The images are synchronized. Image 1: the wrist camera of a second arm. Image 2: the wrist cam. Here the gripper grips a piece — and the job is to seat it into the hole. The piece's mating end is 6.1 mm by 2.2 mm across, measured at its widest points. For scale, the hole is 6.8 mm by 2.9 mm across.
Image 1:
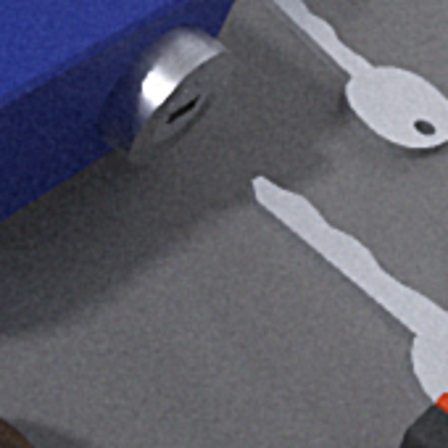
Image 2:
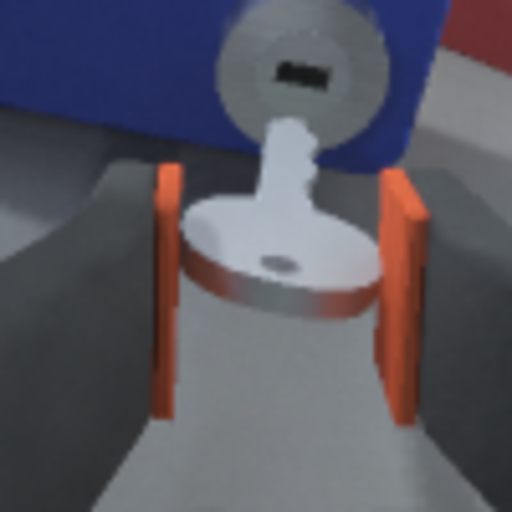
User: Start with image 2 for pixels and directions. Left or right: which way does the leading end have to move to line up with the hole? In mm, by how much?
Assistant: right, 2 mm
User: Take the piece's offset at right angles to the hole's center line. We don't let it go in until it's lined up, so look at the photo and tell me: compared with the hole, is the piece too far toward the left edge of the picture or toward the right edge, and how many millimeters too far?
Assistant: Toward the left edge, 2 mm
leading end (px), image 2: (294, 128)
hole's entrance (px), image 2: (303, 75)
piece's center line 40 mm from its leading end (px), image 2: (279, 260)
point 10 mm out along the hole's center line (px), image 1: (233, 152)
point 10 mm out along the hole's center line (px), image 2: (306, 108)
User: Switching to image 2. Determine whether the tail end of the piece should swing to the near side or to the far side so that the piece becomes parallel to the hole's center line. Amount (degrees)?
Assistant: far side, 8 degrees
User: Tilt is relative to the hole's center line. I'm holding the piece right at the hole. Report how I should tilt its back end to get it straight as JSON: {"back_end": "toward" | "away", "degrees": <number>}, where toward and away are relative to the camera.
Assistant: {"back_end": "away", "degrees": 8}
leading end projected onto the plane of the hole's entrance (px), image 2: (289, 75)
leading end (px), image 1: (254, 183)
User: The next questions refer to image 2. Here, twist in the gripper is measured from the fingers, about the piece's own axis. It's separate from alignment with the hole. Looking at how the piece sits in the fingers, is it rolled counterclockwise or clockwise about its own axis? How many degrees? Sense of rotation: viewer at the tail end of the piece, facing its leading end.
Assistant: Unclear from this view: probably between 24 degrees clockwise and 4 degrees counterclockwise. A closer look or another angle would help.
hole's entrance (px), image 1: (182, 110)
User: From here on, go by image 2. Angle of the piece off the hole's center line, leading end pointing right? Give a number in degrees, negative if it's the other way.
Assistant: 4
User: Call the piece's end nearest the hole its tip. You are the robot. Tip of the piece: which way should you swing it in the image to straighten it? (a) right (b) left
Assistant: b
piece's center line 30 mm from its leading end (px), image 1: (433, 333)
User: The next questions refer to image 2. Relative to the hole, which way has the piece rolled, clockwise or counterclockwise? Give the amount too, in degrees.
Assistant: Unclear from this view: somewhere between 13 degrees clockwise and 15 degrees counterclockwise. A closer look or another angle would help.
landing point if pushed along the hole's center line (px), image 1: (174, 116)
